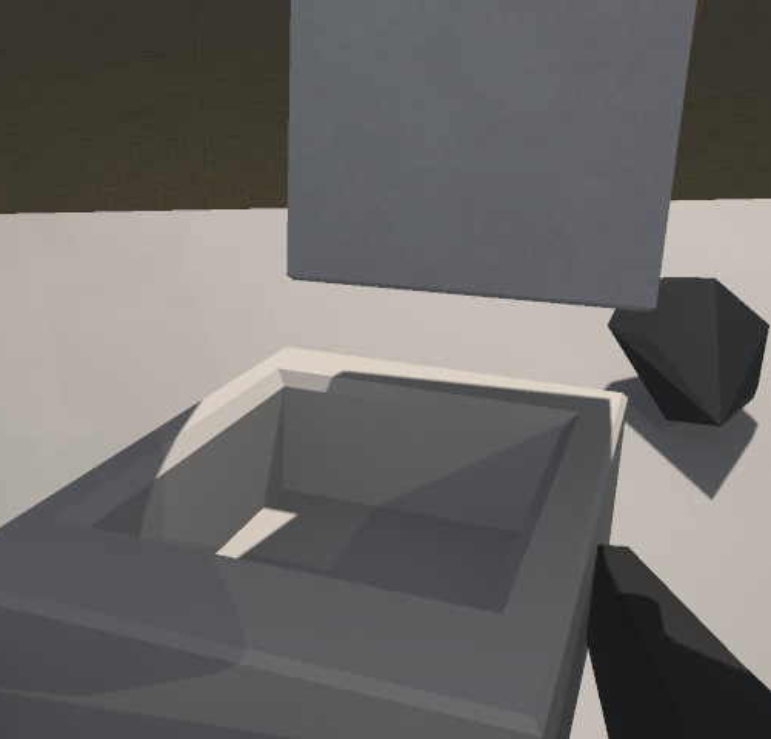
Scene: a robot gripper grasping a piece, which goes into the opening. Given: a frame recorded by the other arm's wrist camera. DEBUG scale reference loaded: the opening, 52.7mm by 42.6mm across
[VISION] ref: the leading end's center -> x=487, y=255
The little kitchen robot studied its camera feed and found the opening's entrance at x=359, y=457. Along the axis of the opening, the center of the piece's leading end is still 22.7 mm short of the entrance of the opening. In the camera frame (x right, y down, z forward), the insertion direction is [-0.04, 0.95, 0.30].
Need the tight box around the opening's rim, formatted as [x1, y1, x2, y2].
[80, 373, 563, 598]
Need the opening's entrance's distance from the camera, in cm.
11.8 cm
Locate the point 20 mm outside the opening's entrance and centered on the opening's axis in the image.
x=365, y=297
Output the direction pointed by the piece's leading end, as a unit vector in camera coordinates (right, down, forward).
[-0.04, 0.95, 0.30]
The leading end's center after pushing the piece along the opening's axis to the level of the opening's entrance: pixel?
x=475, y=418
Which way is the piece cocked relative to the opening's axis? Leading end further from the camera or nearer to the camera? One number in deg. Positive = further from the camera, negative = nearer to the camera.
0
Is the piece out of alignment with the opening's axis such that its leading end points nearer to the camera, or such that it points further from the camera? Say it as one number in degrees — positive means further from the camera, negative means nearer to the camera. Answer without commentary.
0
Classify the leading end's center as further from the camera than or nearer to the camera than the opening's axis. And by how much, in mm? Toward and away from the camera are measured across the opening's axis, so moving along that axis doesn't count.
further, 16.2 mm
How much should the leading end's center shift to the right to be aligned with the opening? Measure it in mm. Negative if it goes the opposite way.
-14.7
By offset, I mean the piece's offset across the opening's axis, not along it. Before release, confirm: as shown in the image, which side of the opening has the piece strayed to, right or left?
Right
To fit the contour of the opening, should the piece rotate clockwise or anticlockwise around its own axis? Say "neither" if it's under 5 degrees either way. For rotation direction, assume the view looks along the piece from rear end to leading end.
clockwise
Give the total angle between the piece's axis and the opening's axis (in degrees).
0 degrees
